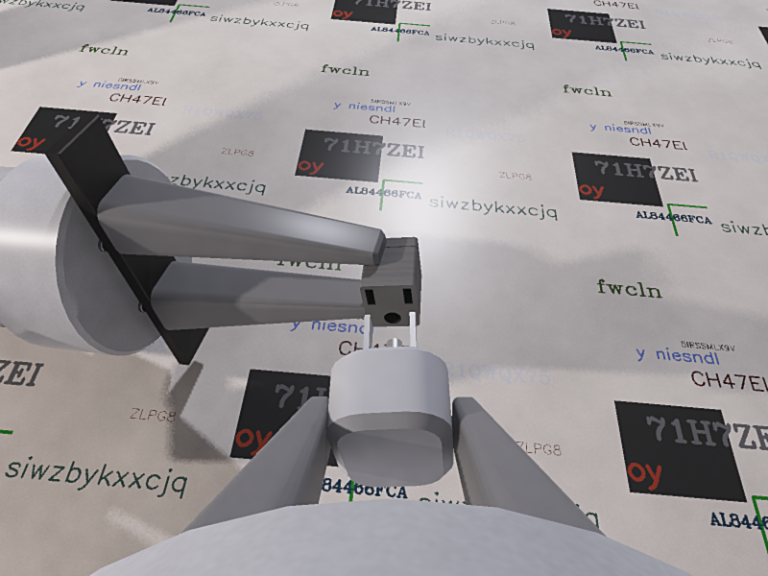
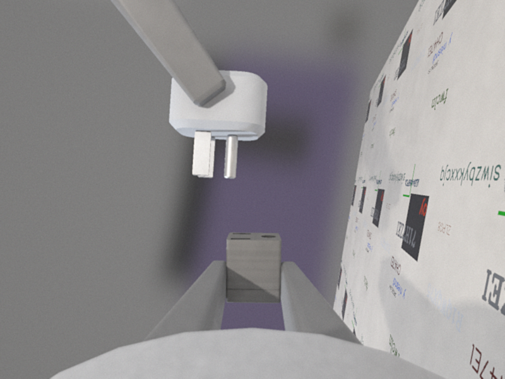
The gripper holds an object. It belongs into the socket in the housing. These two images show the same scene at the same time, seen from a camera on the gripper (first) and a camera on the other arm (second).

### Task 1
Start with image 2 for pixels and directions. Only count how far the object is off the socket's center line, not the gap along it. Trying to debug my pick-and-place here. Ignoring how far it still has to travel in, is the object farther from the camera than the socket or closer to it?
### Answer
Farther

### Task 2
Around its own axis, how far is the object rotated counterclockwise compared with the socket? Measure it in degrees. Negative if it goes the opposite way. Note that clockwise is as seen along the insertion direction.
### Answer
-1

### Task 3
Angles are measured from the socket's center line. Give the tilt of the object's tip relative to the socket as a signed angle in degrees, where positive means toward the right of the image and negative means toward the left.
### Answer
-3°

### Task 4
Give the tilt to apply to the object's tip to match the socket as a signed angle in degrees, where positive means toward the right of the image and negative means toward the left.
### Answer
+3°

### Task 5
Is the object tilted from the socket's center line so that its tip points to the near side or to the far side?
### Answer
near side

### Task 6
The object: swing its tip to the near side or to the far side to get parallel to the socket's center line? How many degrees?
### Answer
3 degrees to the far side
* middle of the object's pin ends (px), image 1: [392, 330]
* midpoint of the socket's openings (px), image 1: [390, 306]
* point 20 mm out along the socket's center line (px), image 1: [386, 354]
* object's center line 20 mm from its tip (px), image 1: [392, 389]
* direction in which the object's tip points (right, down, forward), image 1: [0.01, -0.75, 0.66]
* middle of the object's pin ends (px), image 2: [215, 177]
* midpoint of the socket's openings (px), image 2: [254, 236]
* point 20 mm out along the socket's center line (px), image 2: [254, 186]
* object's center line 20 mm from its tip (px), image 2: [218, 128]
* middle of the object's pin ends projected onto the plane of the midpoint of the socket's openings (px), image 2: [215, 234]
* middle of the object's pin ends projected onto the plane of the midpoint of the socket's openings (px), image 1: [397, 273]

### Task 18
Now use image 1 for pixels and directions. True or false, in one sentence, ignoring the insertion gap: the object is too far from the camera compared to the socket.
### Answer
False, it is not too far from the camera.

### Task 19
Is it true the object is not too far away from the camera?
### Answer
Yes
